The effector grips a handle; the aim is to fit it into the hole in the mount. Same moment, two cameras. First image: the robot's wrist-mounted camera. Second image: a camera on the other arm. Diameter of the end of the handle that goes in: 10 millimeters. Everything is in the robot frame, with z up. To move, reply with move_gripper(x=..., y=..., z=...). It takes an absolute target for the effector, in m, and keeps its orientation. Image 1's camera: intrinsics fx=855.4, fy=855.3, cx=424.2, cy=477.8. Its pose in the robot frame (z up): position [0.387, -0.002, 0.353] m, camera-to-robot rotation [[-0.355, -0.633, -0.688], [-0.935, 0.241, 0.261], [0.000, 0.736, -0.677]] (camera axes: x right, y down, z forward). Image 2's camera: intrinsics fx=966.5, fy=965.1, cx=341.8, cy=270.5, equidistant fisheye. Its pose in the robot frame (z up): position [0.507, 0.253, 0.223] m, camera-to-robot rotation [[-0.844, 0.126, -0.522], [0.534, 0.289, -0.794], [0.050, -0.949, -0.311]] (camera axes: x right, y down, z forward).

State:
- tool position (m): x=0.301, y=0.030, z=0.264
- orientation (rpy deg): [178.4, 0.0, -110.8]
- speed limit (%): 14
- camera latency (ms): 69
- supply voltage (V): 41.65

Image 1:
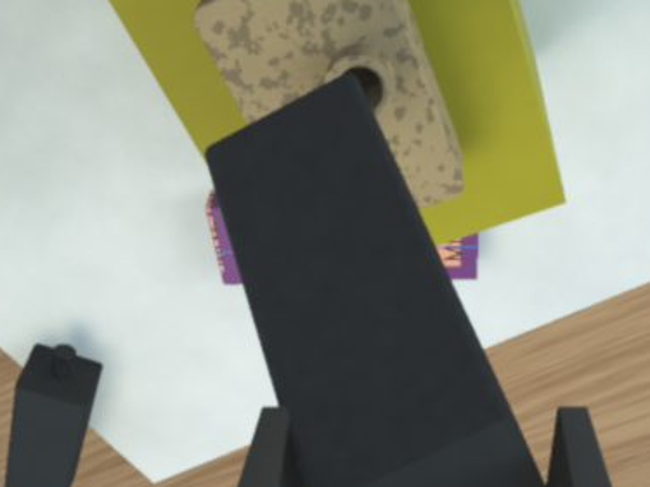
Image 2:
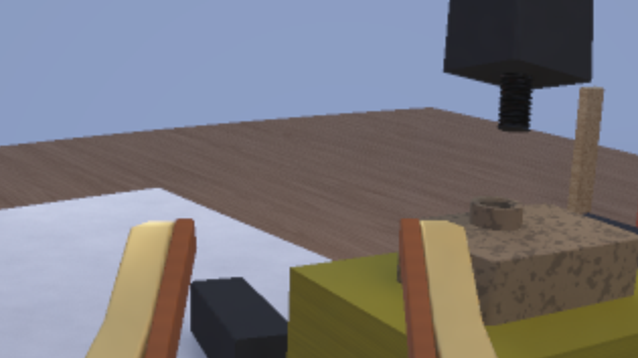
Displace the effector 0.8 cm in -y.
move_gripper(x=0.301, y=0.022, z=0.264)
